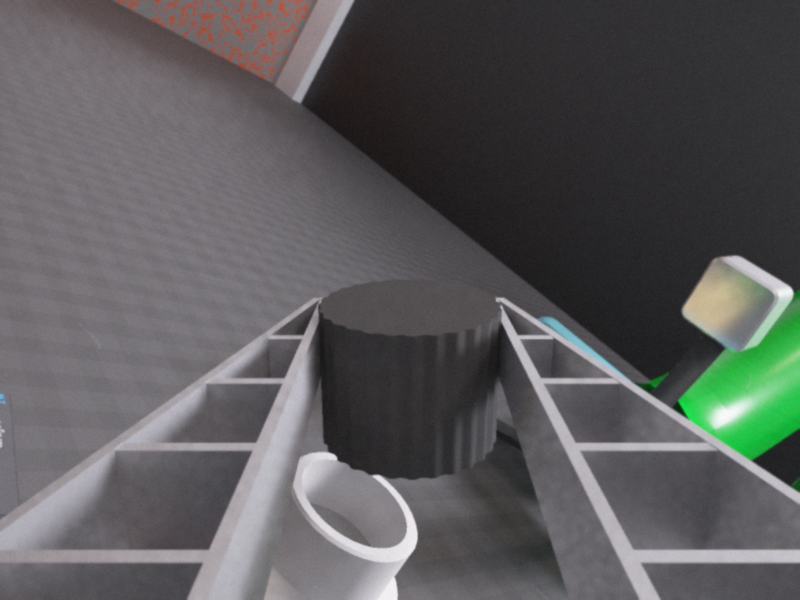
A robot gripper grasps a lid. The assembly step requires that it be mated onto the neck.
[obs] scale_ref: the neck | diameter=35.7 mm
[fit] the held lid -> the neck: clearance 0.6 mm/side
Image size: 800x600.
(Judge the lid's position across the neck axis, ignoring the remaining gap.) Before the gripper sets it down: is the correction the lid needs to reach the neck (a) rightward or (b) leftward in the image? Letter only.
b
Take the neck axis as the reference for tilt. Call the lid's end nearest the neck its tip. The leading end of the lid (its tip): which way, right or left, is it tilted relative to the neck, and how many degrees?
Right, 29°
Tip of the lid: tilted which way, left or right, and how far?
29° to the right
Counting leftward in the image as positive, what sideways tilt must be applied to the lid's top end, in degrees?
-29°
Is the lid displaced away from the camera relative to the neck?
Yes
